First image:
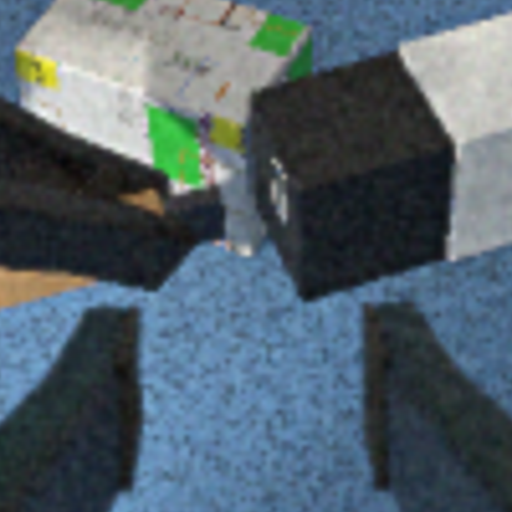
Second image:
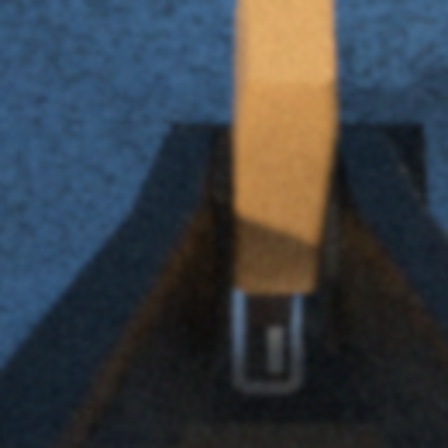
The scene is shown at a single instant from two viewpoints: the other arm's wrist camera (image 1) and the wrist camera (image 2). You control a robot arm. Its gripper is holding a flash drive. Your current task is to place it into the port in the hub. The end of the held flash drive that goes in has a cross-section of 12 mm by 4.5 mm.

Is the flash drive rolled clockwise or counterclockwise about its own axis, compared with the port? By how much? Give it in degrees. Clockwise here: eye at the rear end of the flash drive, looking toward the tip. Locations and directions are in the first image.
counterclockwise, 0.7 degrees
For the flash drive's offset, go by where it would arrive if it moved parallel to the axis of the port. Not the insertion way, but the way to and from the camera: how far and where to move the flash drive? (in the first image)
1 mm closer to the camera
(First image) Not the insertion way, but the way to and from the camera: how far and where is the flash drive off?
1 mm too far from the camera
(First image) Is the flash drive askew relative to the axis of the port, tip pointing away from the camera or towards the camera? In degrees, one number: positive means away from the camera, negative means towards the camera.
-1.4
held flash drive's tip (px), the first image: (222, 210)
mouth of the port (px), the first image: (279, 190)
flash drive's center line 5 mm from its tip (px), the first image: (197, 217)
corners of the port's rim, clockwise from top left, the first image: (274, 161), (283, 178), (285, 220), (276, 202)
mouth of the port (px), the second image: (267, 324)
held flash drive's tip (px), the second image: (268, 269)
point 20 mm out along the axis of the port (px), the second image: (266, 247)
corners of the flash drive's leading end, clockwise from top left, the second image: (245, 213), (289, 213), (292, 328), (246, 328)
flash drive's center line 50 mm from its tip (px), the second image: (288, 18)
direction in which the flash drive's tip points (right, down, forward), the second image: [-0.01, 0.58, 0.81]
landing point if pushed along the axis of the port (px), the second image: (269, 315)
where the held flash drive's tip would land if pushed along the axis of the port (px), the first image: (279, 193)
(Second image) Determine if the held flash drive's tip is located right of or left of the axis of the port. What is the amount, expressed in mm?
0 mm
